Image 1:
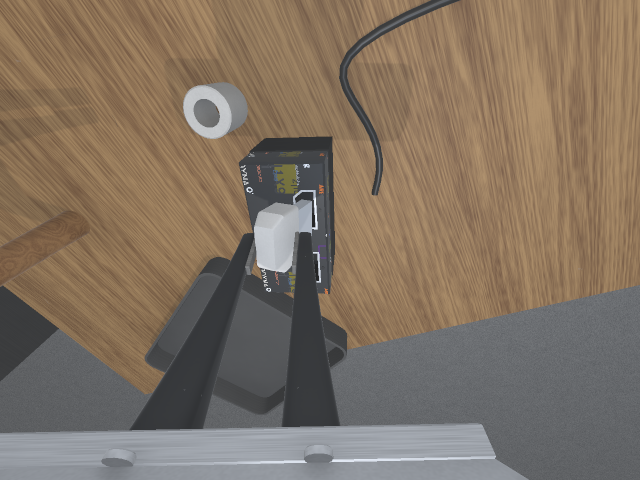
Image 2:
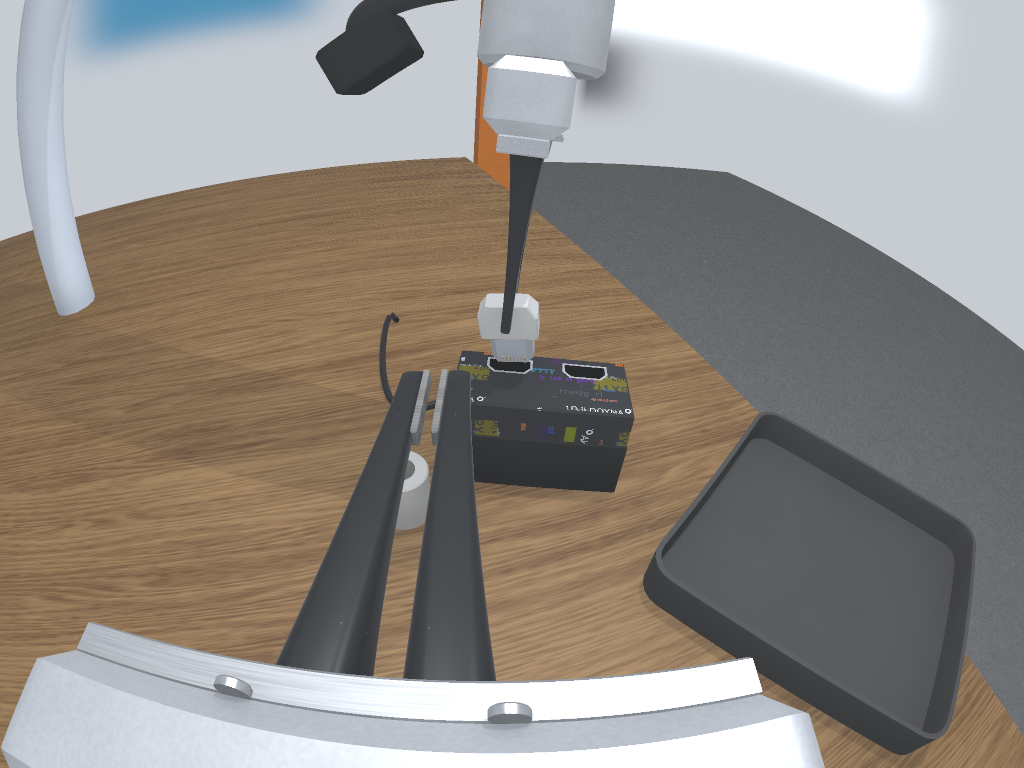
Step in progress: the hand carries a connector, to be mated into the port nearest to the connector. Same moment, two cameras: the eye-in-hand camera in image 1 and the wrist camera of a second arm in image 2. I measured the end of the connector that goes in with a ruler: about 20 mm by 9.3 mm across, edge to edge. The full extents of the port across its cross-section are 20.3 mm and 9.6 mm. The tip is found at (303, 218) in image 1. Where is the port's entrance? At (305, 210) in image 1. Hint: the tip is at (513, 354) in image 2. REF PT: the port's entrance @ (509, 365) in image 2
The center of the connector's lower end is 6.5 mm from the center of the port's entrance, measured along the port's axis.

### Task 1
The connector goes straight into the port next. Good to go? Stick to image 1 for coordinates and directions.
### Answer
No. Swing the connector's tail end 18 degrees to the right, pivoting on its tip. Twist it 2 degrees anticlockwise, as seen from its tail end. Move the connector 1.3 mm nearer to the camera. Then slide it straight in.
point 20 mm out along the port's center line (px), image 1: (299, 229)
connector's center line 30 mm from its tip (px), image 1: (273, 242)
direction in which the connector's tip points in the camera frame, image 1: [0.37, -0.40, 0.84]
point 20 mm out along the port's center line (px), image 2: (512, 330)
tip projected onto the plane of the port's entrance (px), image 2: (512, 365)
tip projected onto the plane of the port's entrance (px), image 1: (305, 212)
